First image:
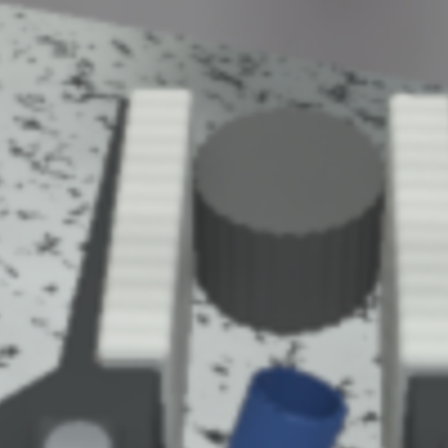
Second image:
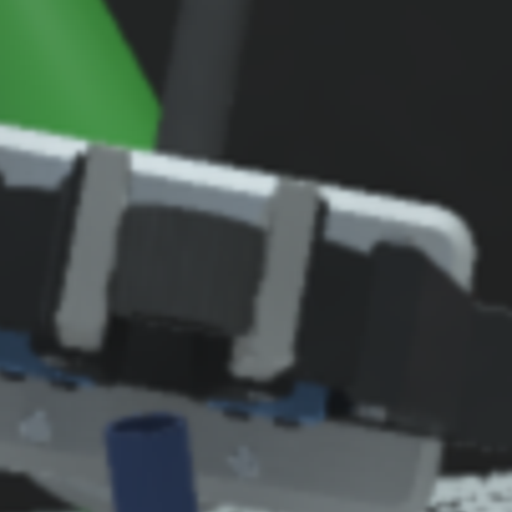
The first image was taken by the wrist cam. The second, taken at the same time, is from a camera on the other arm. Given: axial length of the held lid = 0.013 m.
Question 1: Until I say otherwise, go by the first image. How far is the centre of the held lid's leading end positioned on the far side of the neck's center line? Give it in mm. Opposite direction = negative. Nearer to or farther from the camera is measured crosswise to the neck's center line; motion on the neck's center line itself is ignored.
-0.8
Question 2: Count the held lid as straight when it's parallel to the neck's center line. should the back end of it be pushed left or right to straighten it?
right
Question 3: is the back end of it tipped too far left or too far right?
left
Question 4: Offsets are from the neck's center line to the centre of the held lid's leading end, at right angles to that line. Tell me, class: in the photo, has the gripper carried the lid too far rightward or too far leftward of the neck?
It has carried it too far leftward.
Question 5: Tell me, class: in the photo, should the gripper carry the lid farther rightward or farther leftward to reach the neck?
It should carry it farther rightward.
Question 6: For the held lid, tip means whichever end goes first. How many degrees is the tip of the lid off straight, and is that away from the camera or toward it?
21°, away from the camera
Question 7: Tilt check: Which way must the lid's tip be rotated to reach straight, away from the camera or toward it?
The tip must be rotated 21° toward the camera.
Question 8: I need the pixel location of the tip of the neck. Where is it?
(300, 393)
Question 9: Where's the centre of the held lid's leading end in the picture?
(286, 269)
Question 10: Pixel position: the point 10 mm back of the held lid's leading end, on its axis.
(288, 190)
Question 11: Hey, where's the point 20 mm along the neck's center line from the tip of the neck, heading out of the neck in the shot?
(367, 214)
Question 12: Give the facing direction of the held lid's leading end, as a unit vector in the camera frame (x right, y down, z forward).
[-0.03, 0.71, 0.71]
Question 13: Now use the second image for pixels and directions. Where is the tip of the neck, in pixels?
(145, 424)
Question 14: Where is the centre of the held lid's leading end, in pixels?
(177, 322)
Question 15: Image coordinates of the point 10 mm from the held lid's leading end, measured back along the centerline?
(192, 240)
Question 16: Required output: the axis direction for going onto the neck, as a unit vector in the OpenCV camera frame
[0.08, 0.96, 0.27]
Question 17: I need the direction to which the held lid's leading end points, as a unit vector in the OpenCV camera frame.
[-0.16, 0.98, -0.08]
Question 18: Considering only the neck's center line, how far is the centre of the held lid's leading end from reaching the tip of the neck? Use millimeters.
12.3 mm
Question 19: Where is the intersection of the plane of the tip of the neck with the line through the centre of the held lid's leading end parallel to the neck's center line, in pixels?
(189, 419)
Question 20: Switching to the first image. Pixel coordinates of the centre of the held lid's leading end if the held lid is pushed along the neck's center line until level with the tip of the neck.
(247, 378)
